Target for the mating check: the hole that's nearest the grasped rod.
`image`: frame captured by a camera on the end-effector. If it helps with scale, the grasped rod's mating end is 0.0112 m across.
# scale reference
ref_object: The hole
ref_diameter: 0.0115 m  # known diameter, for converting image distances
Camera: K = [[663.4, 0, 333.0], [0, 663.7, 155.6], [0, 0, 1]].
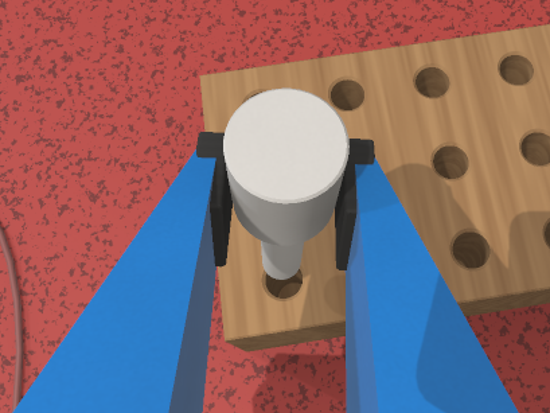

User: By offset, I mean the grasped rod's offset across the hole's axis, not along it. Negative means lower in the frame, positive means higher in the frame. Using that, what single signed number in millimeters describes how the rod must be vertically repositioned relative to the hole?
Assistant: -3.4 mm
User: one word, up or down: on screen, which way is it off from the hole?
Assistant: up
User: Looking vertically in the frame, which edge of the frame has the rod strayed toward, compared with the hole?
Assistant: The top edge
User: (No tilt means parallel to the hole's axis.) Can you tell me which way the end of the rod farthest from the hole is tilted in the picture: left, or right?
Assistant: Right
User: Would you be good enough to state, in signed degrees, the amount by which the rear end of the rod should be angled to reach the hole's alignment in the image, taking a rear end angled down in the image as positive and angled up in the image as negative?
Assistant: +2°
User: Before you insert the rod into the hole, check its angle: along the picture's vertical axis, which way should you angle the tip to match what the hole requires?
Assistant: Up
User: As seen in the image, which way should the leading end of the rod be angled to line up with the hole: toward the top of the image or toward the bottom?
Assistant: top
